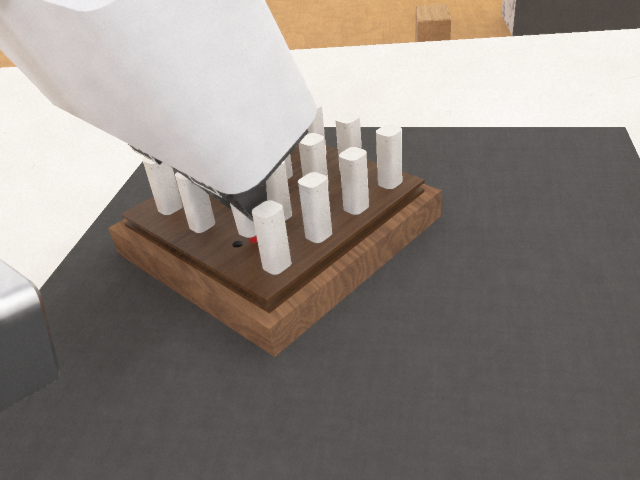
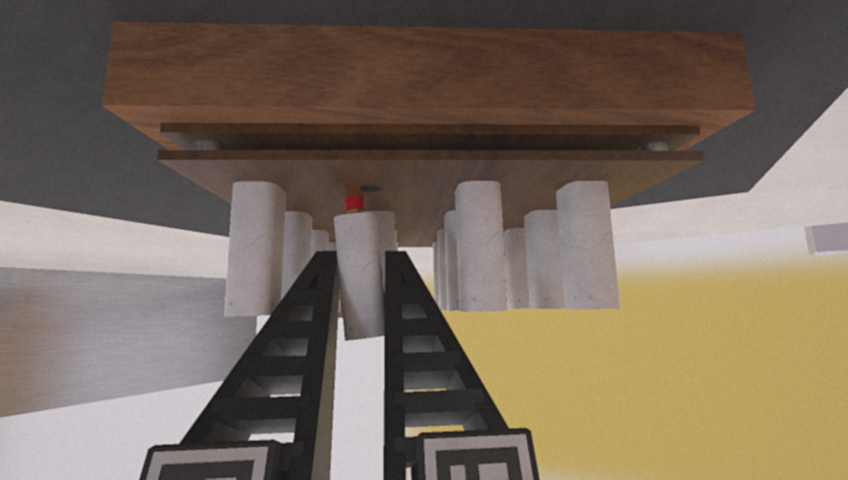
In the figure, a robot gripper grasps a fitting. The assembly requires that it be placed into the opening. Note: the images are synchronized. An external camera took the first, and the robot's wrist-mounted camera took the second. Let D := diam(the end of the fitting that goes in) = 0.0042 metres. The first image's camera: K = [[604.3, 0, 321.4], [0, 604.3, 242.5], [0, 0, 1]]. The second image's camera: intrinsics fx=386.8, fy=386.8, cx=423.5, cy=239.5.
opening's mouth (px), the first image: (237, 244)
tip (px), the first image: (255, 240)
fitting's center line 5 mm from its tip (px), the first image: (252, 229)
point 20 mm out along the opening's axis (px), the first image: (228, 202)
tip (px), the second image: (353, 198)
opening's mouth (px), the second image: (370, 188)
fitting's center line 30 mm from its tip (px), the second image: (366, 333)
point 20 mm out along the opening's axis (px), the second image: (369, 283)
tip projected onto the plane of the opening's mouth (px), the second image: (353, 196)
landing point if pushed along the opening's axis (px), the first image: (255, 240)

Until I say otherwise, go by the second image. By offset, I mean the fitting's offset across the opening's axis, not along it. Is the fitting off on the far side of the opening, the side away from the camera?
Yes

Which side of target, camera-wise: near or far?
Far.

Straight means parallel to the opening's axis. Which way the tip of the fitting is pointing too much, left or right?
It points too much to the left.

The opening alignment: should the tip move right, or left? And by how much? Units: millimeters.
right, 3.5 mm

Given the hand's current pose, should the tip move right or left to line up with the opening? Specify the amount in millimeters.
right, 3.5 mm
